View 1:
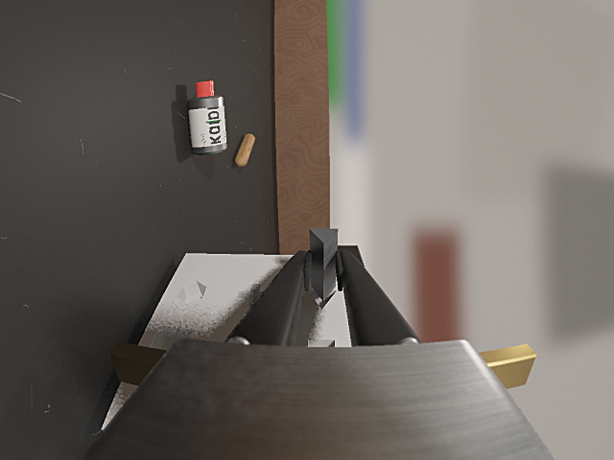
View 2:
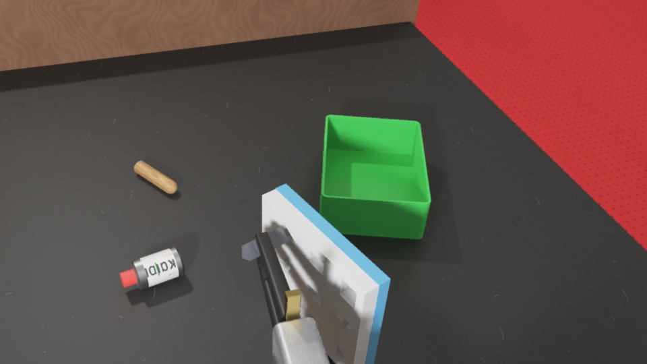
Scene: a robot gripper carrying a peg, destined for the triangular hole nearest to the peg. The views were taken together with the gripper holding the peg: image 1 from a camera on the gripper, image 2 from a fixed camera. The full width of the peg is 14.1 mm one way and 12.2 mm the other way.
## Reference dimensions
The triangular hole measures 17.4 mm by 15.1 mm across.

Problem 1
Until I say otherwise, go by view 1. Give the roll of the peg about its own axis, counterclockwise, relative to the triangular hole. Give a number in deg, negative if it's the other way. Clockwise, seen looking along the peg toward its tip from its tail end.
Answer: 0
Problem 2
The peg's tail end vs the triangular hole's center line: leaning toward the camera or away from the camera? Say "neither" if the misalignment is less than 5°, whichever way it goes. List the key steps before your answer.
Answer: If it were straight, the peg would be seen about 45° from end-on
It's seen about 45° from end-on
Its tail end leans 45 - 45 = 0°
Answer: neither
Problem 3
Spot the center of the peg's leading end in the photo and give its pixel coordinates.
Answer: (323, 291)
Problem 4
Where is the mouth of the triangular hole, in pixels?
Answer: (322, 296)
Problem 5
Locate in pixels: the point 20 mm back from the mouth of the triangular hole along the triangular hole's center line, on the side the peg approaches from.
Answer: (322, 269)
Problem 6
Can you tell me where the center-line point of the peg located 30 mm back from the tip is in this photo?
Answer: (323, 248)
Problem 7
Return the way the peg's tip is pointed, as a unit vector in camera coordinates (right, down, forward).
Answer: [0.03, 0.84, 0.55]
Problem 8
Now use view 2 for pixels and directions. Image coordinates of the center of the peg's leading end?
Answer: (283, 235)
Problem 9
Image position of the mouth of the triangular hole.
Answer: (287, 234)
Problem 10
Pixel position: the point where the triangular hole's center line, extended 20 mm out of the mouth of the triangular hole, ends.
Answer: (268, 244)
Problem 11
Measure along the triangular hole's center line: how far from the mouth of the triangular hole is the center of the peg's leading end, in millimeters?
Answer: 3.7 mm
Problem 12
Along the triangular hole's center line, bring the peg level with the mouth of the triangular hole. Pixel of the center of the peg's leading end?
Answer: (287, 233)
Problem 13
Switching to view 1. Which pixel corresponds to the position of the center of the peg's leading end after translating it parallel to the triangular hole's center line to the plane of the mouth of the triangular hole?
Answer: (323, 295)
